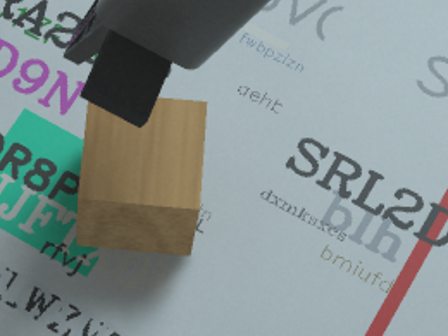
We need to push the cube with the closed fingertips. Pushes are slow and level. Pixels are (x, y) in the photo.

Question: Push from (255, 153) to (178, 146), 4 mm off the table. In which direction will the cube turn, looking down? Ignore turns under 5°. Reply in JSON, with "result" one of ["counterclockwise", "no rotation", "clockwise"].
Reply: {"result": "counterclockwise"}
